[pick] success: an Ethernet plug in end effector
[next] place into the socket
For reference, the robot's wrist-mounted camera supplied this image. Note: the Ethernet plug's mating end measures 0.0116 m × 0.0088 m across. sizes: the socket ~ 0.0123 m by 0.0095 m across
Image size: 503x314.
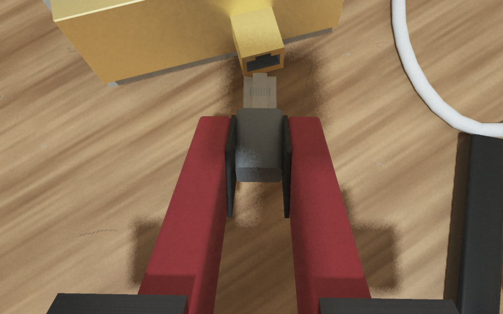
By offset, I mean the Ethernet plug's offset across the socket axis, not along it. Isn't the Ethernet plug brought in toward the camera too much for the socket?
No
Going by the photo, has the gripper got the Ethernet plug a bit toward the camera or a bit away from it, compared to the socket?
A bit away from the camera, 2.9 mm.
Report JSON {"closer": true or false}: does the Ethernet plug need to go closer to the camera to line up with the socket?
{"closer": true}
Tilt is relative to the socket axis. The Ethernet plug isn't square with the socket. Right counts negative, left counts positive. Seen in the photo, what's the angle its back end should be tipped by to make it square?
-14°
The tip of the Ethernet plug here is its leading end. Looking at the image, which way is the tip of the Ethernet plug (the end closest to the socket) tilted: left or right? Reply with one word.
right
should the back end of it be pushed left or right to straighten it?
right
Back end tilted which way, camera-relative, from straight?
Toward the camera.
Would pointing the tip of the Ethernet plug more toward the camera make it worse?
No
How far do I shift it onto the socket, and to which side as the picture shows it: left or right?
3.0 mm to the right
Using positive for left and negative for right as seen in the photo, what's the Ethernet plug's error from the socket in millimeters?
+3.0 mm
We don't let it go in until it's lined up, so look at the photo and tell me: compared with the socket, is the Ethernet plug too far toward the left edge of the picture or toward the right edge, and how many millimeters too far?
Toward the left edge, 3.0 mm
